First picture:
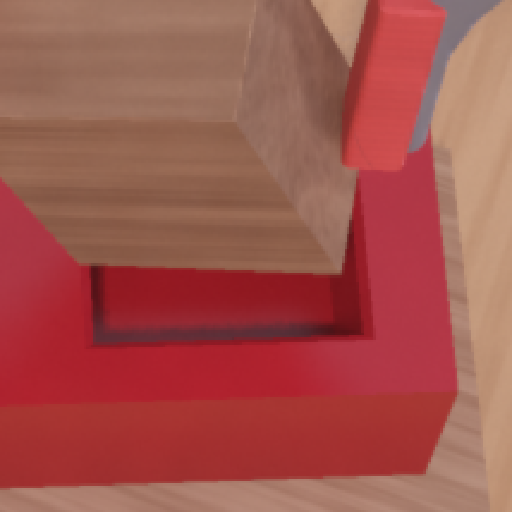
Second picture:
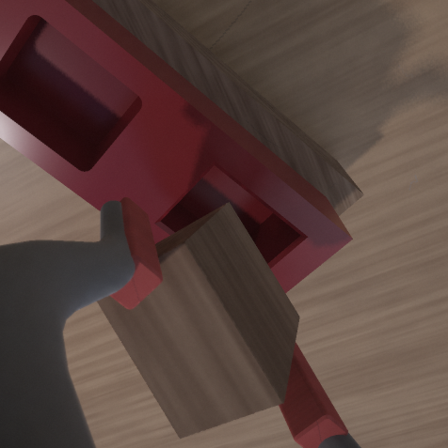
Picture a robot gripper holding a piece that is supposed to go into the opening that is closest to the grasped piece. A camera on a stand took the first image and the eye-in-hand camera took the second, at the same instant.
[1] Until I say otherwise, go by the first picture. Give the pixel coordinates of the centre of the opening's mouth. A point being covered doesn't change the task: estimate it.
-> (223, 251)
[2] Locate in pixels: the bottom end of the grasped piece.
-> (223, 183)
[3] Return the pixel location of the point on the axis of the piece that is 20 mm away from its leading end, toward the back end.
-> (170, 111)
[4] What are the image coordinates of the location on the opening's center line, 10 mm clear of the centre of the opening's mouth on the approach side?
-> (230, 216)
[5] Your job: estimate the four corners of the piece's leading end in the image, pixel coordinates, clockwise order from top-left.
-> (111, 97), (370, 101), (341, 275), (78, 264)
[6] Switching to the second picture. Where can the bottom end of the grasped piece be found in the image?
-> (225, 278)
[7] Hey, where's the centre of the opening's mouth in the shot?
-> (230, 230)
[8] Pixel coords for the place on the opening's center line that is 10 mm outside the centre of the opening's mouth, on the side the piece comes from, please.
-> (233, 246)
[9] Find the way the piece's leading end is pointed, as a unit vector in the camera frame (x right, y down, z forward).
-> [0.41, -0.22, 0.89]
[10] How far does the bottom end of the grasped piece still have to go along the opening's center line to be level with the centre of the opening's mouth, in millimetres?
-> 24.8 mm
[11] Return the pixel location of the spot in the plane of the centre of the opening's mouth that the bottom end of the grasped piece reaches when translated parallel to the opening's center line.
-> (217, 232)
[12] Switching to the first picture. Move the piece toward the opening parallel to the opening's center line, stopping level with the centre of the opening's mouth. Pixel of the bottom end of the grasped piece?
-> (207, 272)
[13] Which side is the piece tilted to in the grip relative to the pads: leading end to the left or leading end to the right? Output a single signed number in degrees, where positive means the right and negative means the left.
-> 24
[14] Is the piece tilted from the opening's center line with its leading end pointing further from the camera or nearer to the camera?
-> further
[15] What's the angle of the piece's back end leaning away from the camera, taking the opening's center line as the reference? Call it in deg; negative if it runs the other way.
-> -5
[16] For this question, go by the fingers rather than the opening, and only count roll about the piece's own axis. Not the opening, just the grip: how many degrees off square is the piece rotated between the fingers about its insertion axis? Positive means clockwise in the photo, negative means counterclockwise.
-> 9°
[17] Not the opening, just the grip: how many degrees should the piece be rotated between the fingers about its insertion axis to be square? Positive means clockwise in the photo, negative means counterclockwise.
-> -9°
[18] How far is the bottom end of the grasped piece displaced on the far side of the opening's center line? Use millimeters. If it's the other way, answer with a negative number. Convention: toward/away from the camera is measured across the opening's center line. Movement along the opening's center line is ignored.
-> -3.3
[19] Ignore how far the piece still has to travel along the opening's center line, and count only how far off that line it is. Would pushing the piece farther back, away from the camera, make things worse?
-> No
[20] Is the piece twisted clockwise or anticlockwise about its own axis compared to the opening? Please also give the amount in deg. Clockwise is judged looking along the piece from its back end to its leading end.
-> 14 deg clockwise
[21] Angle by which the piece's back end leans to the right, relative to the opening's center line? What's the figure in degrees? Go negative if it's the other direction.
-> -22
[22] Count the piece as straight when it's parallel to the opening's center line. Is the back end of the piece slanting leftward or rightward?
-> It slants leftward.
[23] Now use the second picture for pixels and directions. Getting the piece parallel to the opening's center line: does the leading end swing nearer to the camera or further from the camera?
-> nearer
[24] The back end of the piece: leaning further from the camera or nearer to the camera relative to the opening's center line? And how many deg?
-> 18 deg nearer
